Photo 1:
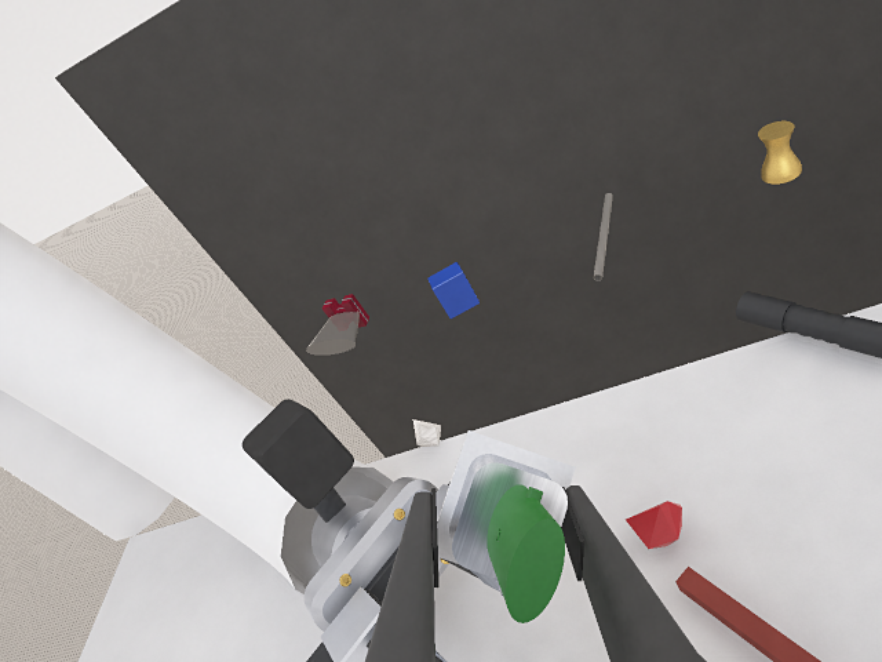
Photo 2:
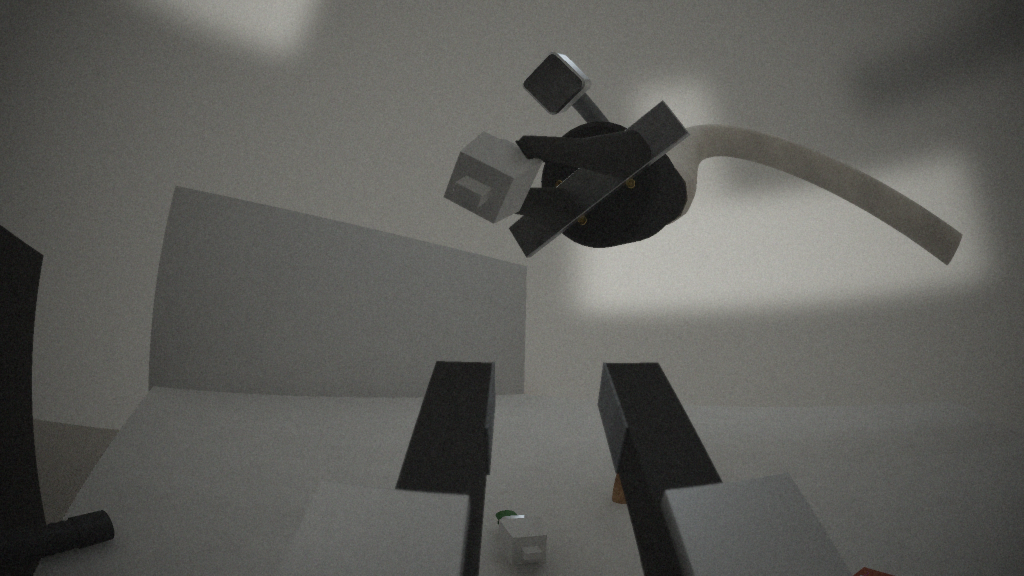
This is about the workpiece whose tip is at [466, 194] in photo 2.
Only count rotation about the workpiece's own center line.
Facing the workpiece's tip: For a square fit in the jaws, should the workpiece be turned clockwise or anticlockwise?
Clockwise
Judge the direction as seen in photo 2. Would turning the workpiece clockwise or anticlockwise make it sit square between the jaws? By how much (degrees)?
21.4° clockwise
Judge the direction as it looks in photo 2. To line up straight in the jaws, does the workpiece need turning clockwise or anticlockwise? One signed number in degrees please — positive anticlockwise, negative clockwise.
-21.4
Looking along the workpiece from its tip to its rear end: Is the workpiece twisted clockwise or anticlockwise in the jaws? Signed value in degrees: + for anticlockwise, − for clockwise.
21.4
